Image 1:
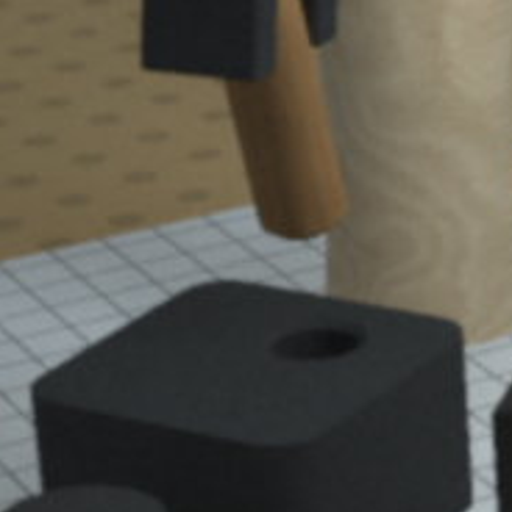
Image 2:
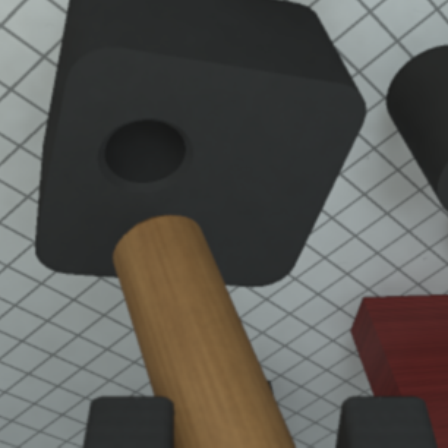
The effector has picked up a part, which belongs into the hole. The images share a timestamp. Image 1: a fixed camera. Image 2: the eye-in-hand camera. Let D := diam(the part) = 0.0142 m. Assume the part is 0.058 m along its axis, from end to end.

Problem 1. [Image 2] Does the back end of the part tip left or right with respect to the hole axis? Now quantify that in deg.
Right, 11.2°
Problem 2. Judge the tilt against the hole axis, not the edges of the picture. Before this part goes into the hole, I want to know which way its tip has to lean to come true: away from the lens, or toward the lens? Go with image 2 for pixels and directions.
Away from the lens
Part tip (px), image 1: (305, 223)
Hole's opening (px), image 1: (314, 339)
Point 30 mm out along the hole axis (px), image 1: (300, 164)
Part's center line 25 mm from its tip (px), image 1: (272, 87)
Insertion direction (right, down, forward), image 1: [0.03, 0.92, 0.40]
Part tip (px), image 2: (154, 238)
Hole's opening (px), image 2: (146, 157)
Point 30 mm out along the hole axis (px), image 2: (160, 289)
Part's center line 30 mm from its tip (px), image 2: (221, 417)
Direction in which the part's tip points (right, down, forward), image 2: [-0.34, -0.61, 0.71]
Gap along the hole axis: 20.0 mm
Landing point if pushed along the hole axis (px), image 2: (146, 156)
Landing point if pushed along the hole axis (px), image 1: (314, 339)
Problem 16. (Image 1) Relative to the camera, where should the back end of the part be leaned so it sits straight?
Away from the camera
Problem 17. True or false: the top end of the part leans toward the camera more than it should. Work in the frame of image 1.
True
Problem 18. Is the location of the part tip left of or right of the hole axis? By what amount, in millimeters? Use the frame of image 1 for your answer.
Right, 0.1 mm
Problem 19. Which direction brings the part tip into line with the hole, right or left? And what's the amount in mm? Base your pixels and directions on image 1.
Left, 0.1 mm
